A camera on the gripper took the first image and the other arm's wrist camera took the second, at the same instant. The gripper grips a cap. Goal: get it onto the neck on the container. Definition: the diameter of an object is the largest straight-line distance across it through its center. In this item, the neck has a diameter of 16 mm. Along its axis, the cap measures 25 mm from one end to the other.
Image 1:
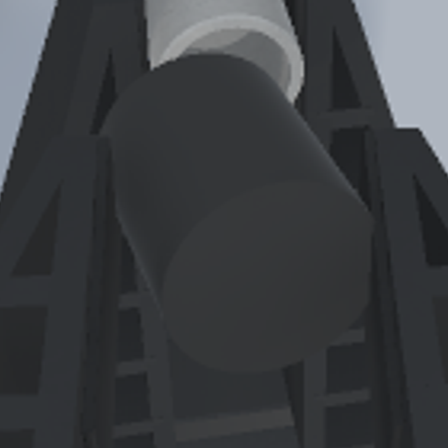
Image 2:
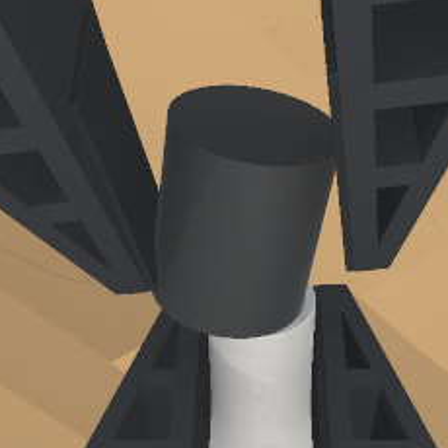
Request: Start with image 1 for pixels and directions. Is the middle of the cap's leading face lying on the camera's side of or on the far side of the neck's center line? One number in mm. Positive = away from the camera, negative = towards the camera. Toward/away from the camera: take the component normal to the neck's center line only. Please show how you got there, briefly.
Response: Image 1: leading end at (195, 141), neck at (230, 79)
Image 2: leading end at (227, 290), neck at (260, 297)
Let g be the gap along the axis, d the offset away from image 1's camera, and s the offset to the right in image 1
s ≈ -5.1 mm
In image 1 it looks 5.3 mm out along the axis: 0.6 g + 0.8 d + 0.02 s = 5.3
In image 2 it looks 1.0 mm out along the axis: 0.73 g - 0.68 d + 0.1 s = 1.0
Solving: g = 4.9 mm, d = 3.1 mm
=> 3.1

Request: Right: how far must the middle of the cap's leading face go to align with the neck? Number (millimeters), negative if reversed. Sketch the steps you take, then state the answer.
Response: Leading end at (195, 141), neck at (230, 79)
Gap along the axis ≈ 5.0 mm
Pushed straight on, it lands at (188, 113)
Its miss has a component of 48.2 px left
Scale that way ≈ 9.39 px/mm
Offset = 48.2 / 9.39 = 5.1 mm
=> 5.1

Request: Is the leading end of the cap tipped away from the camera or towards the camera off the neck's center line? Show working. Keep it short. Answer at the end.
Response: Leading end at (195, 141)
20 mm back along its center line: (256, 249)
If it were straight, that would be at (223, 274)
The difference has a component of 13.7 px towards the camera
At about 7.69 px/mm, that's 13.7 / 7.69 = 1.8 mm
Its tail end leans asin(1.8 / 20) = 5° that way, so its leading end points away from the camera
=> Away

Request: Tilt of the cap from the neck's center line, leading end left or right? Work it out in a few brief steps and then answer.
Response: Leading end at (195, 141)
20 mm back along its center line: (256, 249)
If it were straight, that would be at (223, 274)
The difference has a component of 38.0 px right
At about 10.76 px/mm, that's 38.0 / 10.76 = 3.5 mm
Its tail end leans asin(3.5 / 20) = 10° that way, so its leading end points left
=> Left

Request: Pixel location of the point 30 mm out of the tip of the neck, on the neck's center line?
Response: (281, 276)

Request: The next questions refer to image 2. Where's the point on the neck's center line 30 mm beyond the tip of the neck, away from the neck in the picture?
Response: (260, 115)

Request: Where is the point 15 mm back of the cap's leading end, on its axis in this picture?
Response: (243, 195)

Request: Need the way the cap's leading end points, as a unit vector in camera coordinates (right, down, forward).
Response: [-0.16, 0.77, 0.61]

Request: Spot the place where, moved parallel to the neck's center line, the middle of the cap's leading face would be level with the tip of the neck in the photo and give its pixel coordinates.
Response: (228, 316)

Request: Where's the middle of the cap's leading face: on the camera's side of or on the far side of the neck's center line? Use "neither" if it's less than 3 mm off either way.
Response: Camera's side

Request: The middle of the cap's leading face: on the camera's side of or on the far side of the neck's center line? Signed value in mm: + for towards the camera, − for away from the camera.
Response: 3.6
